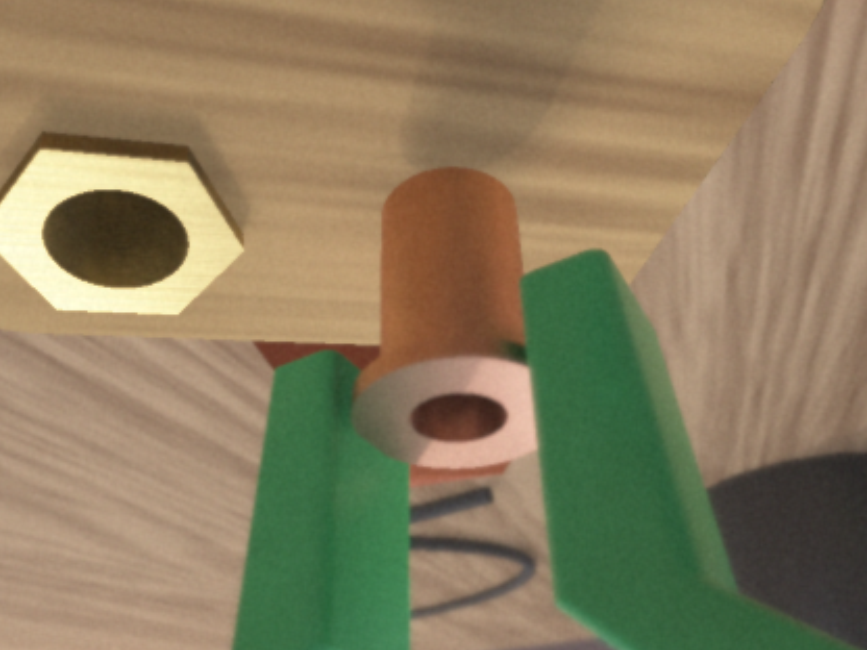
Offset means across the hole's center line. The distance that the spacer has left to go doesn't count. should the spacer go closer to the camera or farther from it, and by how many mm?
farther from the camera, 2 mm
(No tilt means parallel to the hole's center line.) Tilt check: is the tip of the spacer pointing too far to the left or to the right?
right
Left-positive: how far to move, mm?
32 mm
